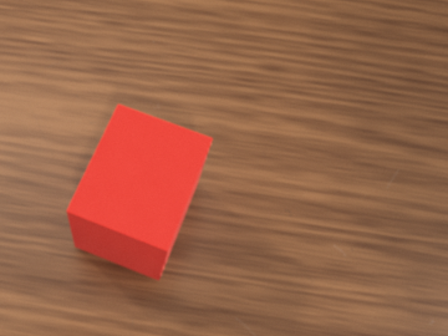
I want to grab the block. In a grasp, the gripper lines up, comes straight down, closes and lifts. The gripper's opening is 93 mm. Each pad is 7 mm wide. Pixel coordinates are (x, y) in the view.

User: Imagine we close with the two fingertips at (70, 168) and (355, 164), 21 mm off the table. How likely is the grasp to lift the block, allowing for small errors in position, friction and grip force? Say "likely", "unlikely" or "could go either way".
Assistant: could go either way
